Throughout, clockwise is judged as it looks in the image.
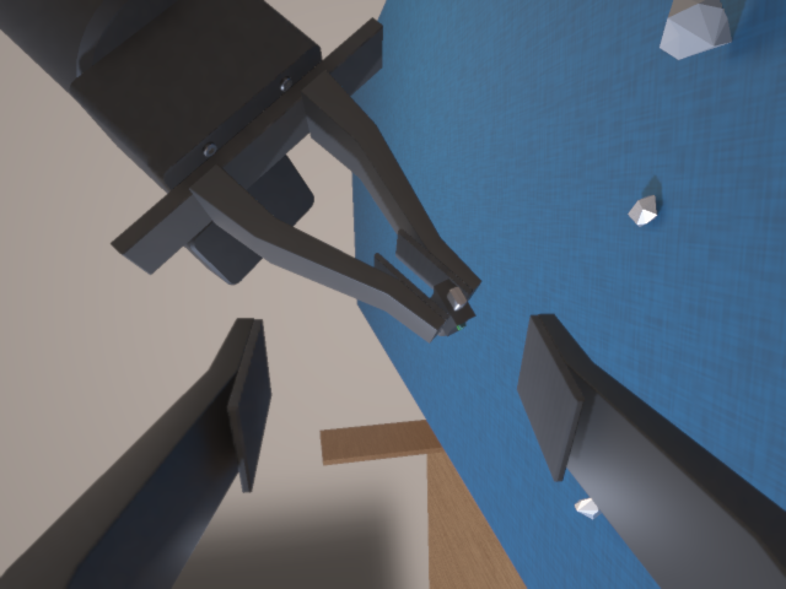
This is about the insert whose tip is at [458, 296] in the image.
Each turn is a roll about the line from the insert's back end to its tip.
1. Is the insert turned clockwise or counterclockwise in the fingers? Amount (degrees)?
Clockwise, 18.7°

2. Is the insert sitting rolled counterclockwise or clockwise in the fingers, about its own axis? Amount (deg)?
Clockwise, 18.7°
